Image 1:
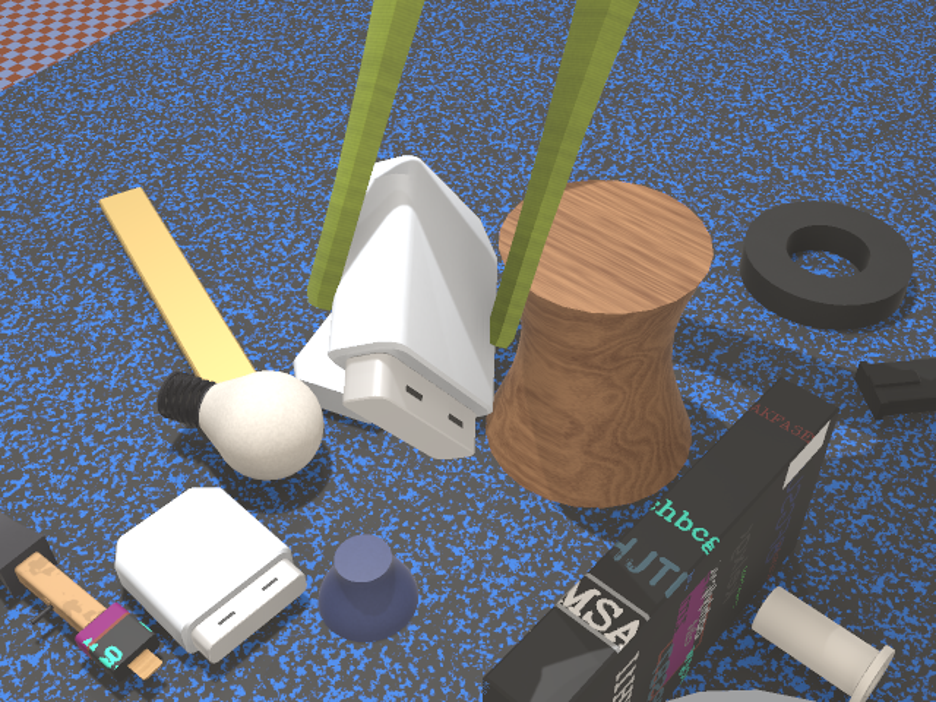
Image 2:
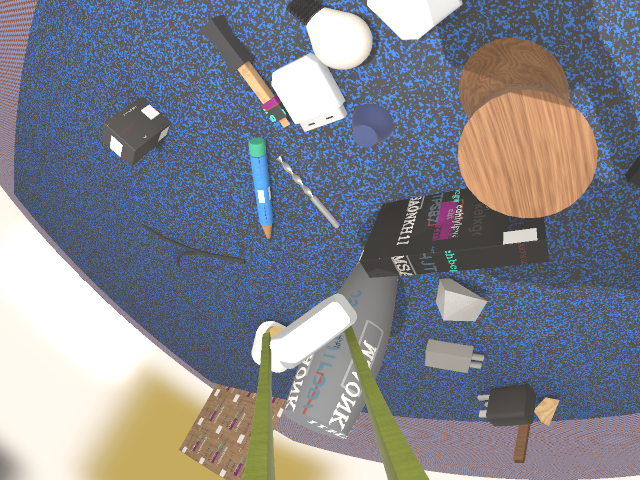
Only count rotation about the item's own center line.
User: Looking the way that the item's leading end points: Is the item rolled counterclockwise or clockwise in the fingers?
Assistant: Counterclockwise
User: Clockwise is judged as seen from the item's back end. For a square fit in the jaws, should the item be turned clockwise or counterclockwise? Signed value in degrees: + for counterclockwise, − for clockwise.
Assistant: -28
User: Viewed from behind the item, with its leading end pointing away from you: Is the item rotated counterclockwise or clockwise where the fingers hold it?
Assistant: Counterclockwise
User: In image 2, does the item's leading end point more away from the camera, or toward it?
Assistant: Away
